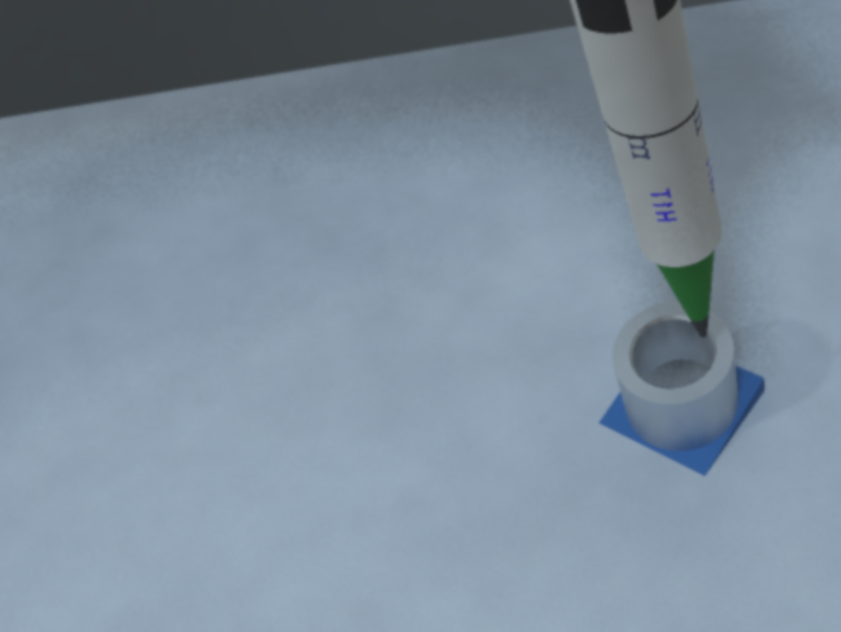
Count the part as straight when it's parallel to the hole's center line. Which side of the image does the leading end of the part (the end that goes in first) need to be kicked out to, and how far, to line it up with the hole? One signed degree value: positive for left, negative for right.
3.3°
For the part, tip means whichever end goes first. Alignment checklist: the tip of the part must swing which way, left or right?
left
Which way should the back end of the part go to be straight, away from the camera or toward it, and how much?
Toward the camera, 3.5 degrees.
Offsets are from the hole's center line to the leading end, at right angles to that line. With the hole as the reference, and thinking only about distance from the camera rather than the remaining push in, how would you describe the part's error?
Closer to the camera than the target
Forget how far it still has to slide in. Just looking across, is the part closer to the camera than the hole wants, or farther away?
closer
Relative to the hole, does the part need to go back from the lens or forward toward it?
Back from the lens, 4 mm.
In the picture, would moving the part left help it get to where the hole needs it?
Yes
